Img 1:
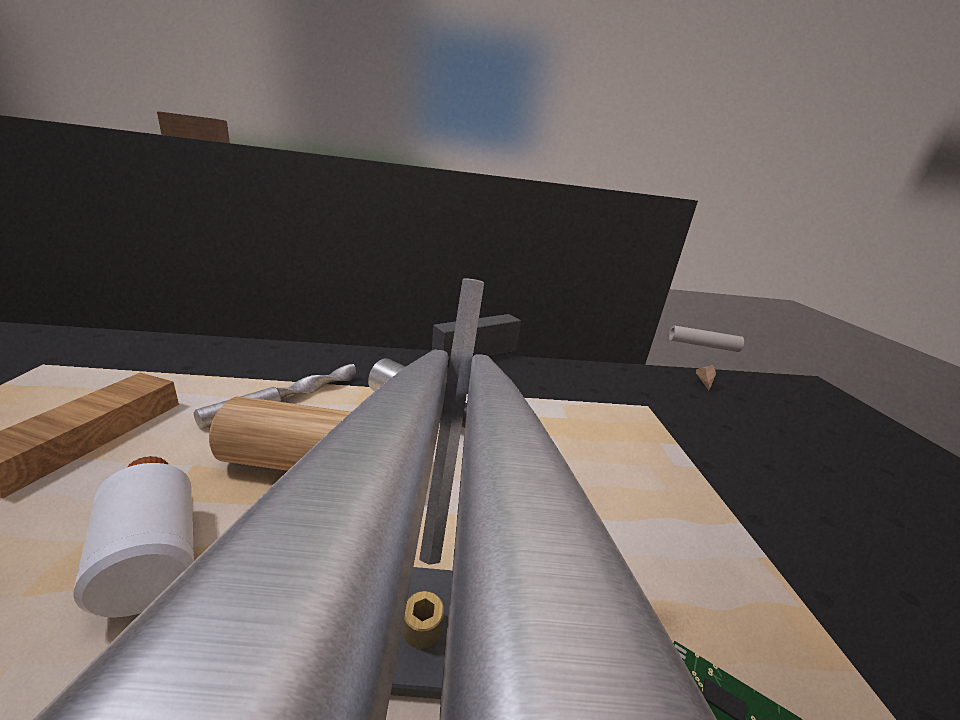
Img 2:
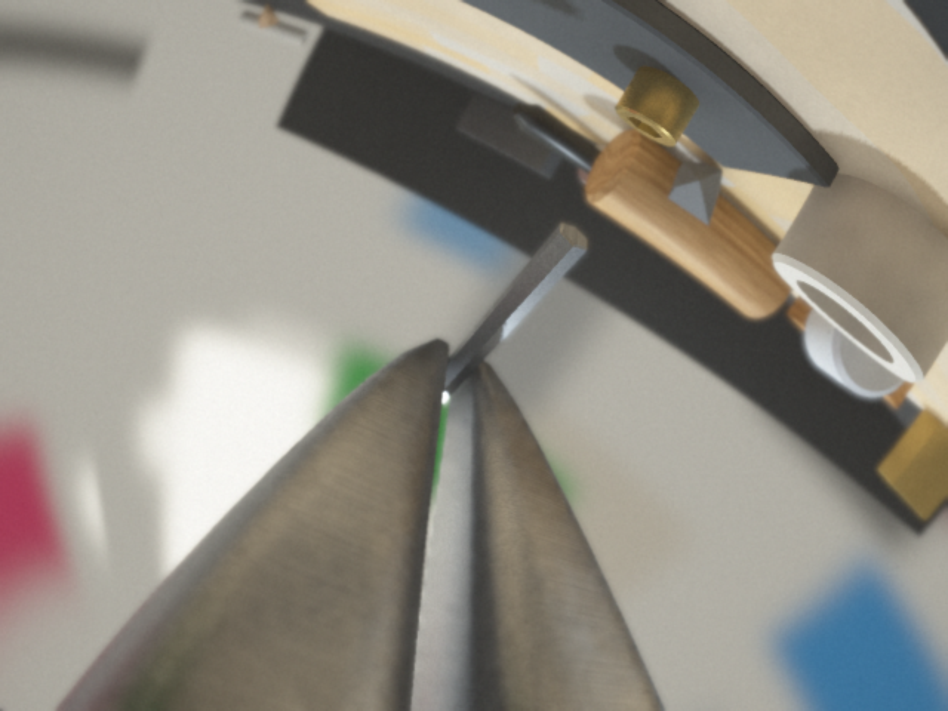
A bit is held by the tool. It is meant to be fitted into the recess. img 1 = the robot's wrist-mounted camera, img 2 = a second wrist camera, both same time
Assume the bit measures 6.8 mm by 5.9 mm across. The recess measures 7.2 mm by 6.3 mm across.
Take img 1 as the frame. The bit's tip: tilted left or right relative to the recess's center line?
left
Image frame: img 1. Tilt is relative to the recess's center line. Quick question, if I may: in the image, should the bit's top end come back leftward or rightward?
It should come back 4° leftward.
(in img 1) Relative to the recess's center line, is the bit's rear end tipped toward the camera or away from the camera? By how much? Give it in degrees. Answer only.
away, 23°
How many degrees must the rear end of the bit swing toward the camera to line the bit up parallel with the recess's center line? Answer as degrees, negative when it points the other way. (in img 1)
23
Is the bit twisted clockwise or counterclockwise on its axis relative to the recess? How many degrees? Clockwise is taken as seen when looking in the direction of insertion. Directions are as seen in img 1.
0°
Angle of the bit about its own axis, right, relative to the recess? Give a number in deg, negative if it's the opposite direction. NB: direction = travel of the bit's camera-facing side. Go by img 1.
0
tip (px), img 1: [430, 559]
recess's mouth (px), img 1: [423, 609]
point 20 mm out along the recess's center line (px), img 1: [427, 564]
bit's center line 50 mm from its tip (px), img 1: [457, 382]
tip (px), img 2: [575, 235]
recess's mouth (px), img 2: [644, 127]
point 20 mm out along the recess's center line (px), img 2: [586, 221]
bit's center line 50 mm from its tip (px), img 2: [450, 376]
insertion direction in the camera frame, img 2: [0.48, -0.78, -0.40]
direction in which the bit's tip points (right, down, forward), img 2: [0.47, -0.52, -0.71]
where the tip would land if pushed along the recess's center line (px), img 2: [642, 125]
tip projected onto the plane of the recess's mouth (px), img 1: [425, 611]
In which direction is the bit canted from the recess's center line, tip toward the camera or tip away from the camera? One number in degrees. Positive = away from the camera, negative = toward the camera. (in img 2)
-22
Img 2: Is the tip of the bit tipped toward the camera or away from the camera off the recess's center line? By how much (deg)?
toward, 22°
